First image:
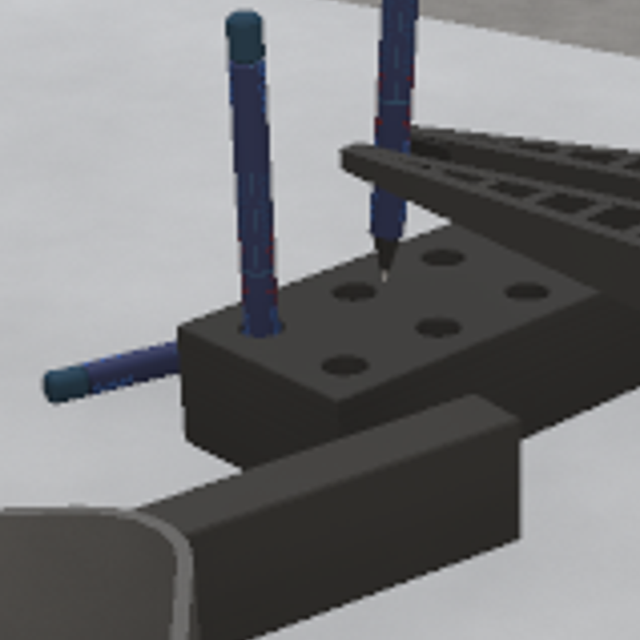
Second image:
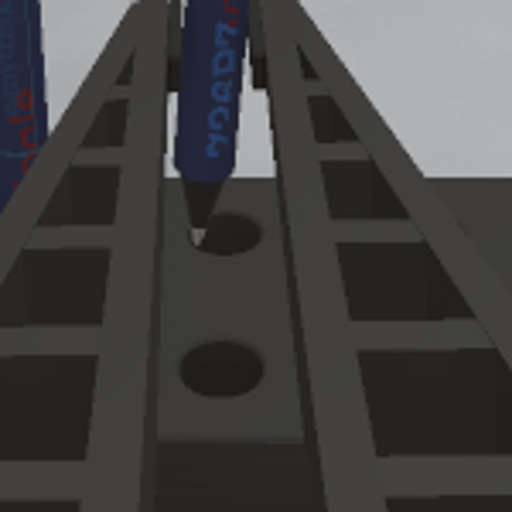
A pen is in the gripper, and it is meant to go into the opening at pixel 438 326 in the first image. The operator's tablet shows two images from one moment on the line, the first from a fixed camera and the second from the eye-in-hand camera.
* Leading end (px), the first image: [384, 282]
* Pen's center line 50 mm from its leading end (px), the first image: [397, 46]
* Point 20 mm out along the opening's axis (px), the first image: [436, 237]
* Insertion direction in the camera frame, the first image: [0.01, 0.84, 0.54]
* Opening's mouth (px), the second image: [221, 366]
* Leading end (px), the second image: [197, 243]
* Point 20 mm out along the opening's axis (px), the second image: [215, 211]
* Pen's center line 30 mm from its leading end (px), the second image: [216, 18]
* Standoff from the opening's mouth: 0.70 cm
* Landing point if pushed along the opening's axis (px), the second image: [199, 293]
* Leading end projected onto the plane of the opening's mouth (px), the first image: [385, 312]

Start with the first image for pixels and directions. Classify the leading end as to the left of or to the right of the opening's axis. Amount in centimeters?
Left, 1.12 cm

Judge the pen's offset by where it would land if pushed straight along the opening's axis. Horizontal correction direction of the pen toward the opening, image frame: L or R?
R

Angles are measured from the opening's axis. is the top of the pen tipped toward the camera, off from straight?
no

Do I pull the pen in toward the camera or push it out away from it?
Pull it in toward the camera, 7.9 mm.

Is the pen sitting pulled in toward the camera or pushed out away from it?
Pushed out away from the camera, 7.9 mm.
